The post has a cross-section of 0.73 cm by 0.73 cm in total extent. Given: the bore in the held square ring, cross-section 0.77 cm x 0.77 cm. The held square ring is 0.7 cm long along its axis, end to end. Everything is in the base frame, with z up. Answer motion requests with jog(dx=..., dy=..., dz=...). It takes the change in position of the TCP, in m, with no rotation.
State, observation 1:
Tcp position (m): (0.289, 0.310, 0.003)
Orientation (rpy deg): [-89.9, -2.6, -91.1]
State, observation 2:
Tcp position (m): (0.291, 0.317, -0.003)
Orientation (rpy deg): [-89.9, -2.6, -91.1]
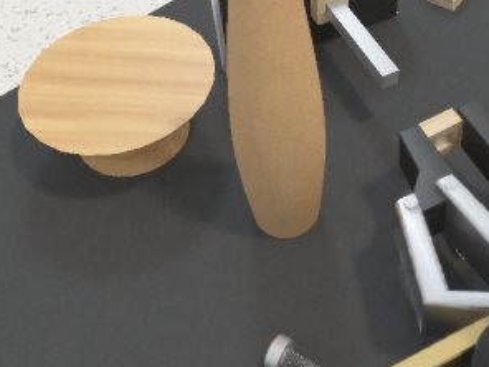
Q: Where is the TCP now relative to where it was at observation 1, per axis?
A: (0.002, 0.007, -0.006)
